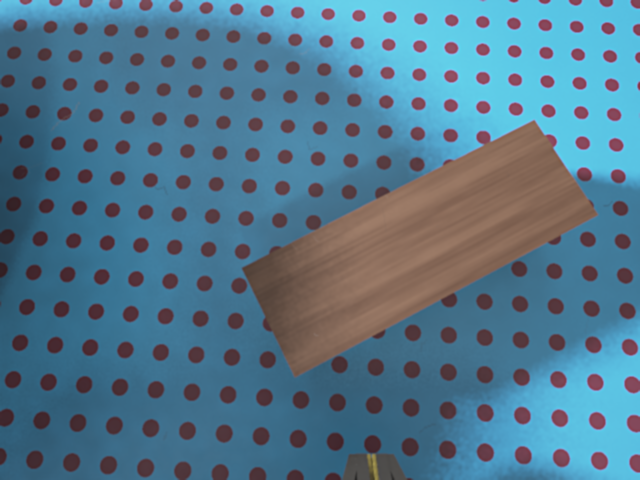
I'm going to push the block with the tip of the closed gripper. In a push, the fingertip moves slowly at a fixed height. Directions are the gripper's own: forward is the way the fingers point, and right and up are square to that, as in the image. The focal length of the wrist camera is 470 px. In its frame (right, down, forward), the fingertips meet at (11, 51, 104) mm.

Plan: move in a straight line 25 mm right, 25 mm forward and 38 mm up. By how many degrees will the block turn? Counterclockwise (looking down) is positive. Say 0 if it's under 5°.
10
